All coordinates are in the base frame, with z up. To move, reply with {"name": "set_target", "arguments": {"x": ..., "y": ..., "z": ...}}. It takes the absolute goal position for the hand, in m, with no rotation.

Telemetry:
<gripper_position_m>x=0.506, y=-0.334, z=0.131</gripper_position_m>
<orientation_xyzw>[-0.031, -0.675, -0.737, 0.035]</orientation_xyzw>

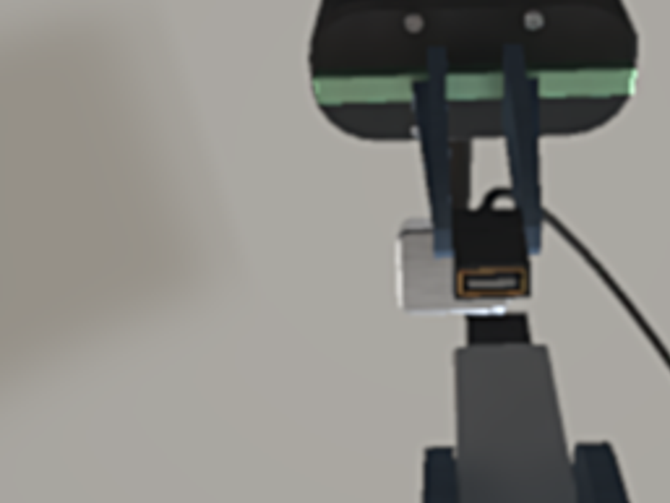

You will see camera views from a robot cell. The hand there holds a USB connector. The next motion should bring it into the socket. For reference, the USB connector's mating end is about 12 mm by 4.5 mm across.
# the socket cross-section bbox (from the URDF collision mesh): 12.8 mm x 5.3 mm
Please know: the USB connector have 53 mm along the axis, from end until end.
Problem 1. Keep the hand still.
{"name": "set_target", "arguments": {"x": 0.506, "y": -0.334, "z": 0.131}}
